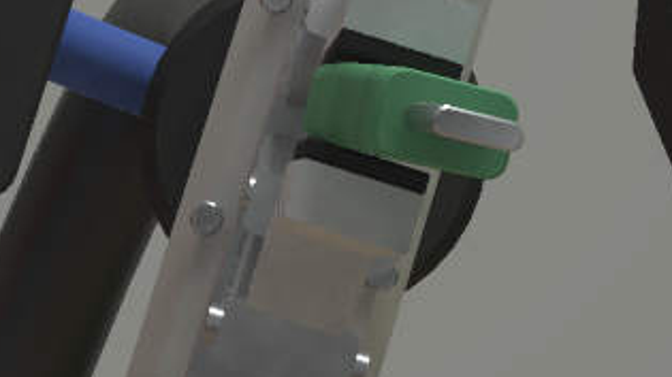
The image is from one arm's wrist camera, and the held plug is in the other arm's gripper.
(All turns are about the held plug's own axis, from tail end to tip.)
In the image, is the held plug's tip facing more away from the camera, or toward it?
toward
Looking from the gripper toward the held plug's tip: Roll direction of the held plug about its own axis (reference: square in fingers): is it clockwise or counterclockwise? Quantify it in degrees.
4° clockwise
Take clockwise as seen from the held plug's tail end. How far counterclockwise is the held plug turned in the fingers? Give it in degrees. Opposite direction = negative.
-4
